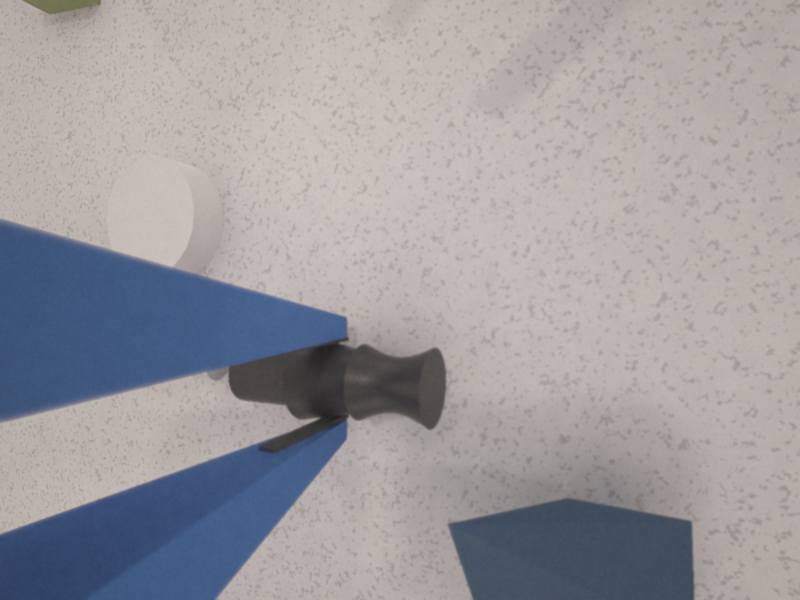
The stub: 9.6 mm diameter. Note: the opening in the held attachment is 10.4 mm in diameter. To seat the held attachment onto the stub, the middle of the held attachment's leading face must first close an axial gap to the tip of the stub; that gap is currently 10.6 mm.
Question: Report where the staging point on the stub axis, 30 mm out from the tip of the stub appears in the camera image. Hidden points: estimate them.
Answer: (307, 386)
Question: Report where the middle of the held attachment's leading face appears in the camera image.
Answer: (248, 371)
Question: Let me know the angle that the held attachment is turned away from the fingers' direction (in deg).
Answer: 90.0 degrees
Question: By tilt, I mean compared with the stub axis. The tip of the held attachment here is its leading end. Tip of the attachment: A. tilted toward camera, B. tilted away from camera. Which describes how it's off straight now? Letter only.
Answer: B
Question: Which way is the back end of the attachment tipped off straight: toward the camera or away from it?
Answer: The back end is tipped toward the camera.
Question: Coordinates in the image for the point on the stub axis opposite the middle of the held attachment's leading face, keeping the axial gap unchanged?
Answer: (248, 371)
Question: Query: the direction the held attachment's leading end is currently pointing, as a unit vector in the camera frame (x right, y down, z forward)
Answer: [-0.92, 0.00, 0.40]
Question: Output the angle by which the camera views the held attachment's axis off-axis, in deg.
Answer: 49.2 degrees
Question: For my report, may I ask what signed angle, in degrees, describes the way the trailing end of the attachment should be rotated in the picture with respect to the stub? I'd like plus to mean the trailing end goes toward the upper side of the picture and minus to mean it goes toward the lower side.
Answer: -7.4°
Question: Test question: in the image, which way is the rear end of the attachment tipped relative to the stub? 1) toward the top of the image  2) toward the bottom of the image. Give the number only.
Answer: 1
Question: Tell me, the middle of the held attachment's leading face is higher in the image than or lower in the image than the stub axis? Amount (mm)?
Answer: lower, 0.1 mm
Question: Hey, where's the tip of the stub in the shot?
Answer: (219, 363)
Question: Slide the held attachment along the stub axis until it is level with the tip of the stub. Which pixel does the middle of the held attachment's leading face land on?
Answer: (219, 364)
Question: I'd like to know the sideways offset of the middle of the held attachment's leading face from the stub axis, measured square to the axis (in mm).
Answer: 0.2 mm
